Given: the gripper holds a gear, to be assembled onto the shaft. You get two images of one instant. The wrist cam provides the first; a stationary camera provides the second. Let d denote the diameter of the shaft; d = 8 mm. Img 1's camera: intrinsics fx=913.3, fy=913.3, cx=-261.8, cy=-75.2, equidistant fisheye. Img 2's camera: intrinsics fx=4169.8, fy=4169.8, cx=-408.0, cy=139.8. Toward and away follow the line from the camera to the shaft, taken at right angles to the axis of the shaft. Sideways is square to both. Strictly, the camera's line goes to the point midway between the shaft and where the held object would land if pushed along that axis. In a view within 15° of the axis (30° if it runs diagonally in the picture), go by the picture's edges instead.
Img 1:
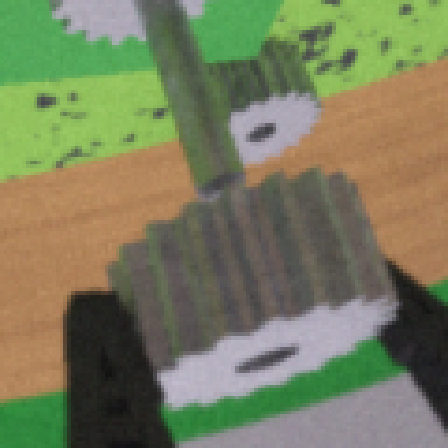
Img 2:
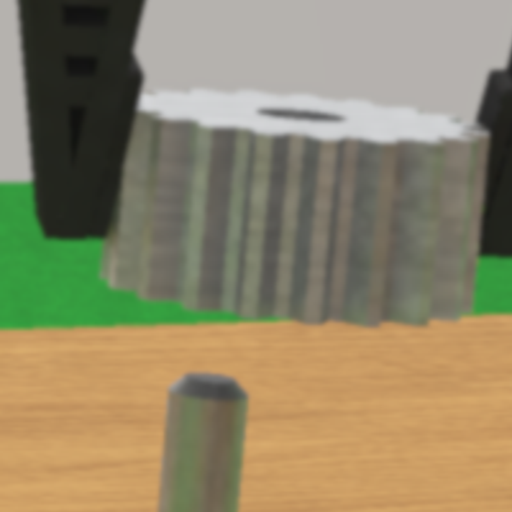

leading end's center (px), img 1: (233, 239)
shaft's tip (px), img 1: (224, 195)
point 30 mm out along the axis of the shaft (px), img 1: (279, 389)
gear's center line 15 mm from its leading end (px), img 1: (262, 342)
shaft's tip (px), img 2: (209, 377)
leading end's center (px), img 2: (284, 292)
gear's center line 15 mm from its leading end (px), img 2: (298, 139)
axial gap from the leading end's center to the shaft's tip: 9.8 mm
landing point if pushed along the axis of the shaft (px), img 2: (275, 391)
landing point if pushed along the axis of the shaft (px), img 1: (214, 176)

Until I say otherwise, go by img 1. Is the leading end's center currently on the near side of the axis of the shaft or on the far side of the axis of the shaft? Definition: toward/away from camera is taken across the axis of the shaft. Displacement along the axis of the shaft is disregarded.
near side

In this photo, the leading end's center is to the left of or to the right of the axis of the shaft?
left

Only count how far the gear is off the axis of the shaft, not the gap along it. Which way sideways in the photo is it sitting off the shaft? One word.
left

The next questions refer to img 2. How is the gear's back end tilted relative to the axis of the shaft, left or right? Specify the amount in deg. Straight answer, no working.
0°

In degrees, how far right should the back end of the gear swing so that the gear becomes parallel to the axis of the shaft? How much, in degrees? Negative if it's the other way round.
0
